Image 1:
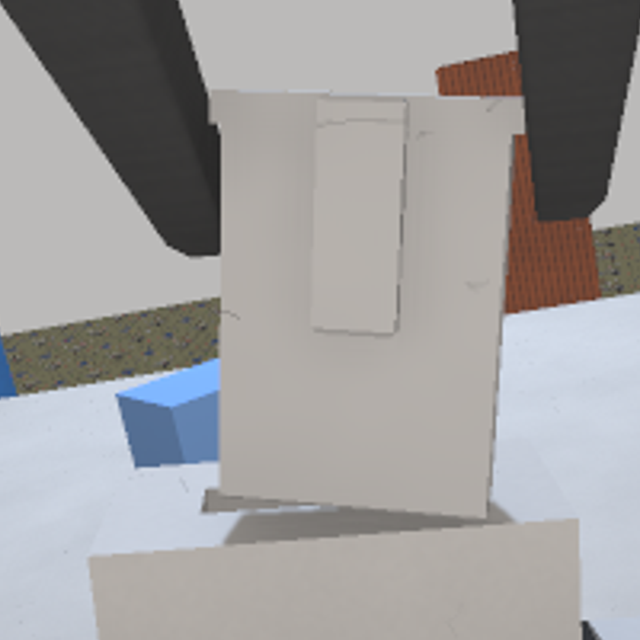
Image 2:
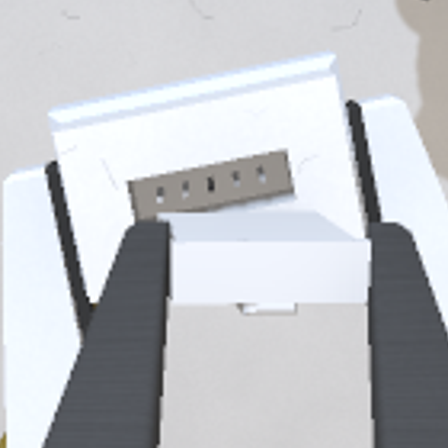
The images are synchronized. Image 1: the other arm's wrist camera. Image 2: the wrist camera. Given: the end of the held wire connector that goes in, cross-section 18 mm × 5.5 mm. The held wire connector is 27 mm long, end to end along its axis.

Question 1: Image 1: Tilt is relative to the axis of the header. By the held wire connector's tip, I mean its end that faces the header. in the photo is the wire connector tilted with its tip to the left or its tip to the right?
left
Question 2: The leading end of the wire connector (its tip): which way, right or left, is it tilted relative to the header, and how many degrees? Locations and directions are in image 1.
Left, 6°
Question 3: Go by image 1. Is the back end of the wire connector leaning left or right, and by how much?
Right, 6°
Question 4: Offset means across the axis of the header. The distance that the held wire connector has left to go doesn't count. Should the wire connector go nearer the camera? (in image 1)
No
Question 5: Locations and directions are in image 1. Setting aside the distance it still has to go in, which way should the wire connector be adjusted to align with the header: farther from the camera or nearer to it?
Farther
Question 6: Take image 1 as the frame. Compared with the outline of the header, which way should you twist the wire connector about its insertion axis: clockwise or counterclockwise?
Twist it counterclockwise.
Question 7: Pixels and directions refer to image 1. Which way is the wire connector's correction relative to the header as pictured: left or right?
Left
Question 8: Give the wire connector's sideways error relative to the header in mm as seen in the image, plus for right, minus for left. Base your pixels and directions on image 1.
+1.9 mm
